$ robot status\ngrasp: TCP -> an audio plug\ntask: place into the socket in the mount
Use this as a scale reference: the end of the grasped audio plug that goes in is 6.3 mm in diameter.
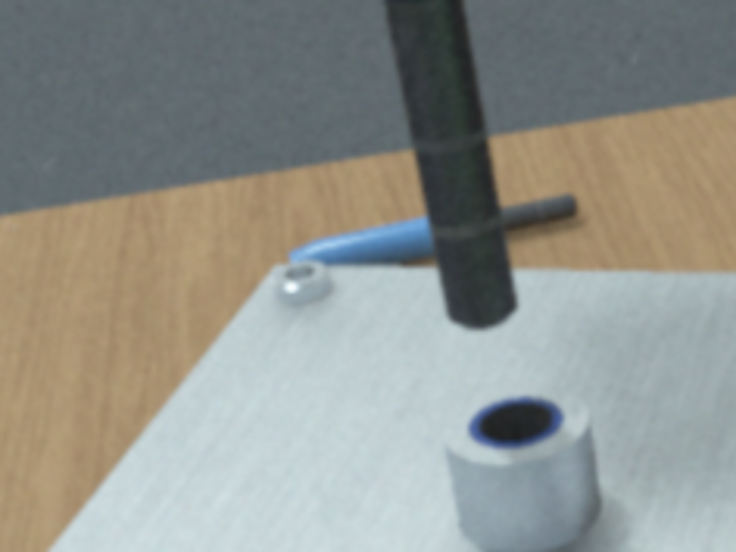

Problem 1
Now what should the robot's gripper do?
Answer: Swing the audio plug's rear end 5 deg toward the camera, pivoting on its tip. Shift the audio plug 1.3 mm right and 1.0 mm toward the camera. Then slide it straight in.
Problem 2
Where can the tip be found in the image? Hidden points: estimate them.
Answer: x=484, y=319
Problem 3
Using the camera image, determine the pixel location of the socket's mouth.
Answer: x=516, y=422
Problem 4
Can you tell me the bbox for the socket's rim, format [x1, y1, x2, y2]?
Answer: [478, 402, 554, 443]
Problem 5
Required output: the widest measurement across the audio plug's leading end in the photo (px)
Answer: 51
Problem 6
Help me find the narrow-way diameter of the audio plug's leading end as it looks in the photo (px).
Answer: 20
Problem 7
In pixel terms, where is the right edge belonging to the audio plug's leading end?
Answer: x=509, y=315
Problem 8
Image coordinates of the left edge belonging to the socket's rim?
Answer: x=477, y=428
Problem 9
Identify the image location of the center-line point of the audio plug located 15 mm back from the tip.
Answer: x=453, y=157
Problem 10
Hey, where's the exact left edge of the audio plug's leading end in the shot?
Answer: x=459, y=324
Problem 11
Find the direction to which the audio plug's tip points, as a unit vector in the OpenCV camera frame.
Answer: [0.10, 0.88, 0.47]
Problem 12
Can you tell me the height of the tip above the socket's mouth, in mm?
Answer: 10.4
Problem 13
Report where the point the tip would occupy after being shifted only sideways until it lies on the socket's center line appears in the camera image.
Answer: x=499, y=322
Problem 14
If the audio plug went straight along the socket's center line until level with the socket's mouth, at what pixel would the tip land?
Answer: x=501, y=419
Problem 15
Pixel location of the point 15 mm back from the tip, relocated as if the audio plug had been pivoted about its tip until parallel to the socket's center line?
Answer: x=458, y=162
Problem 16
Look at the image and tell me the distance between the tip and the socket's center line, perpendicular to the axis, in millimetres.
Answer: 1.6
